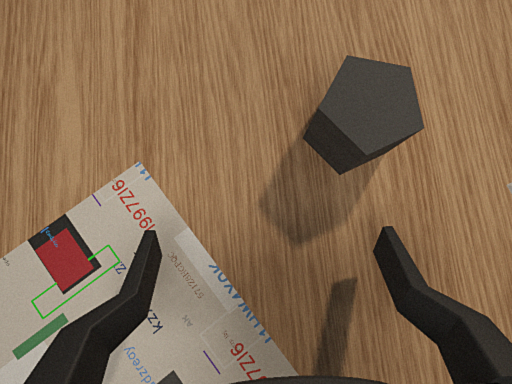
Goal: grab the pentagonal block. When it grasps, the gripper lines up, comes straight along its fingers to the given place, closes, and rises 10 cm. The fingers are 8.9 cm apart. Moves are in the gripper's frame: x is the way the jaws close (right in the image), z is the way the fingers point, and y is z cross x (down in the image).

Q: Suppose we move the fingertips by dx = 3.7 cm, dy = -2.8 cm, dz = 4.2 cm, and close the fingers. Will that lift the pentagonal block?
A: Yes.
